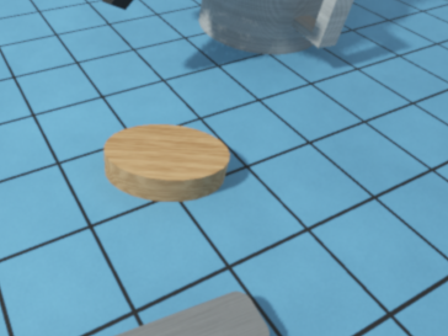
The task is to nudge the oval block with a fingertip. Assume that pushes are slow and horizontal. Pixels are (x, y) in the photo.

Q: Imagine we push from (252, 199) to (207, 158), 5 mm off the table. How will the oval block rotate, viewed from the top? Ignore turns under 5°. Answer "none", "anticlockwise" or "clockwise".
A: anticlockwise
